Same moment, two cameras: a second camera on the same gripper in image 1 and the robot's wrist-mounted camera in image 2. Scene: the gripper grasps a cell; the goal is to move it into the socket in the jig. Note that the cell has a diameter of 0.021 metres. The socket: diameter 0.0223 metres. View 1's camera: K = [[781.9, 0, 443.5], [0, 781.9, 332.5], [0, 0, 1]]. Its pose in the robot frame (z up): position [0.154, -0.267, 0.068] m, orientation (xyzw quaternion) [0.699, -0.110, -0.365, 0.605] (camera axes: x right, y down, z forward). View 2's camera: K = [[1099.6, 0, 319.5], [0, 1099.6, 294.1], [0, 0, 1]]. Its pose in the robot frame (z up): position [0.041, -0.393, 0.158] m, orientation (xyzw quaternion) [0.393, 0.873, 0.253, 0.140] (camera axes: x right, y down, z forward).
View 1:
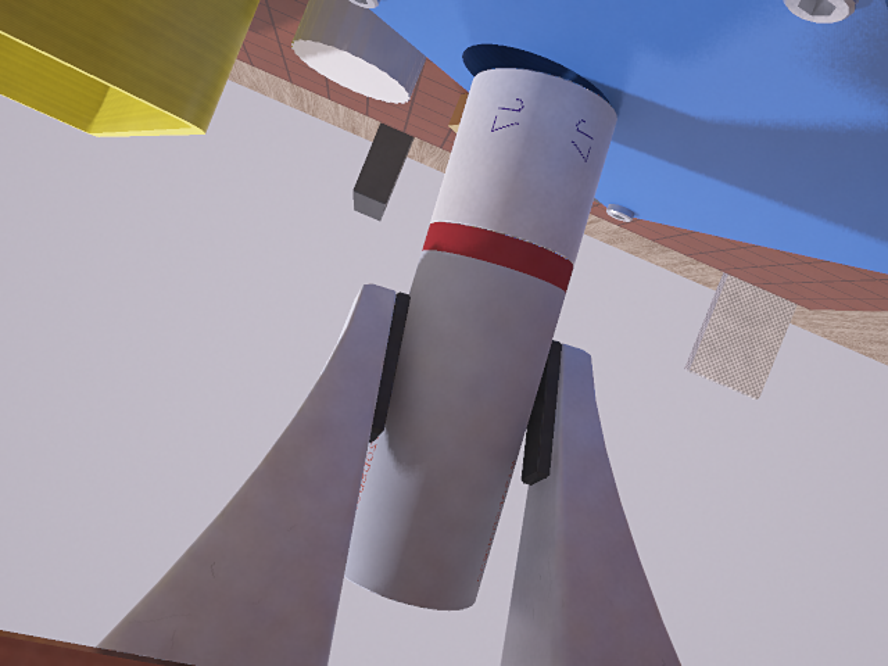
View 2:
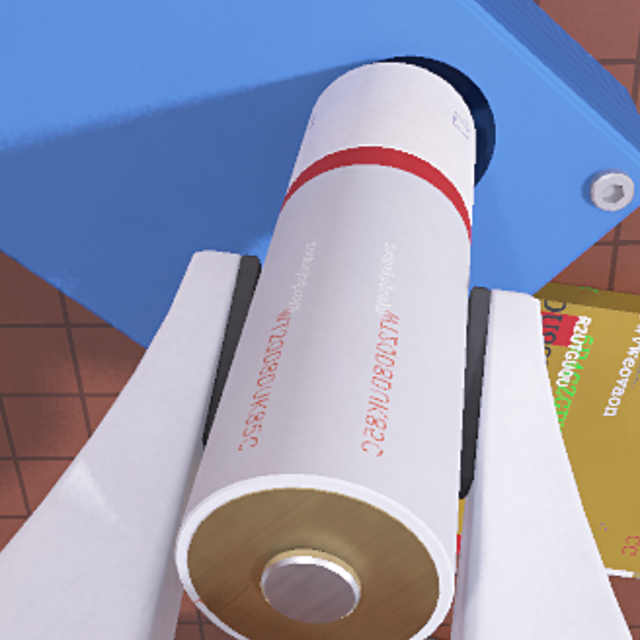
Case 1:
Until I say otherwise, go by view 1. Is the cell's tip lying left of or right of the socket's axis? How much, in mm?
1.9 mm right
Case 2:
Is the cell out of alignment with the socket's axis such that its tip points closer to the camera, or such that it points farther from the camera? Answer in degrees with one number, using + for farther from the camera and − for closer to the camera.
+1.4
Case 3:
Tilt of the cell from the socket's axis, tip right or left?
Left
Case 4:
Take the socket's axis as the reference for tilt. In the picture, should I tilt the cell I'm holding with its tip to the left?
No
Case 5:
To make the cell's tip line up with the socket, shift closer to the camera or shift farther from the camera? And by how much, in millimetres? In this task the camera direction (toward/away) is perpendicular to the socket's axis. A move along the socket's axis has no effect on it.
0.9 mm closer
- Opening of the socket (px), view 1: [535, 85]
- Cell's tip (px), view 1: [544, 100]
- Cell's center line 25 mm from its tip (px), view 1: [494, 269]
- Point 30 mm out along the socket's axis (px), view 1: [454, 284]
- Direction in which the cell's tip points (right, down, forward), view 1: [0.29, -0.96, 0.03]
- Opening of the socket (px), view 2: [407, 139]
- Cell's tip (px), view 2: [391, 139]
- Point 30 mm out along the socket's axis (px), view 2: [413, 265]
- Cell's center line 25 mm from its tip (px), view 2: [371, 248]
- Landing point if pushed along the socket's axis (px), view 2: [391, 135]
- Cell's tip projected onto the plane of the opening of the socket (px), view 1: [547, 92]
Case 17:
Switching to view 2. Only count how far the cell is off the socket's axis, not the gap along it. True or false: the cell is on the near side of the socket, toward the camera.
True
